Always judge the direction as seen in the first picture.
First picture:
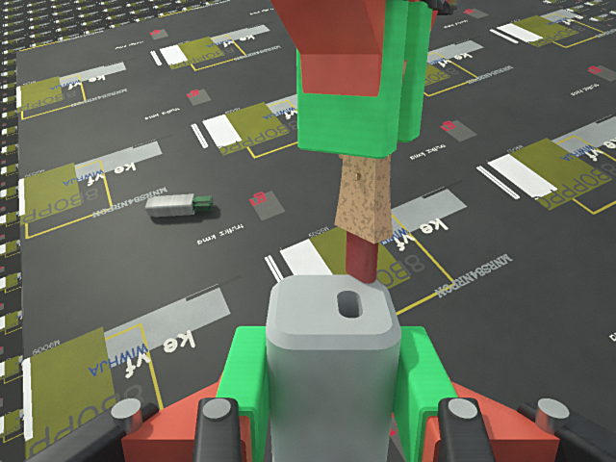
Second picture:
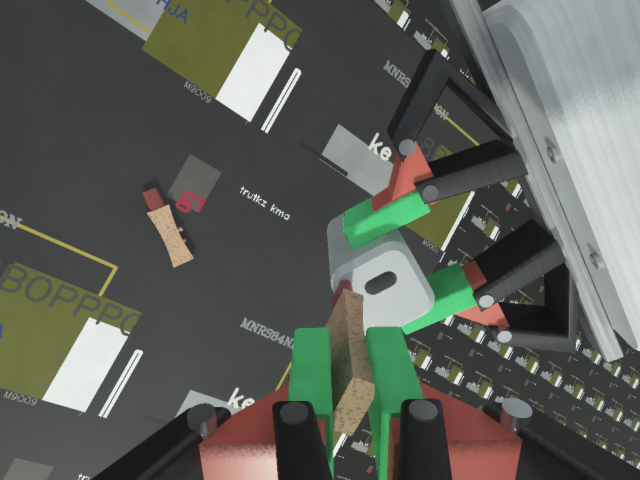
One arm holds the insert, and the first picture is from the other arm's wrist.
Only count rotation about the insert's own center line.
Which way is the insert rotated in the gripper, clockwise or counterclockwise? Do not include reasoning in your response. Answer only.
Clockwise
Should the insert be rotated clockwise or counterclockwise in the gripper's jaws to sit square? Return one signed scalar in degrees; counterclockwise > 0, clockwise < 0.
24
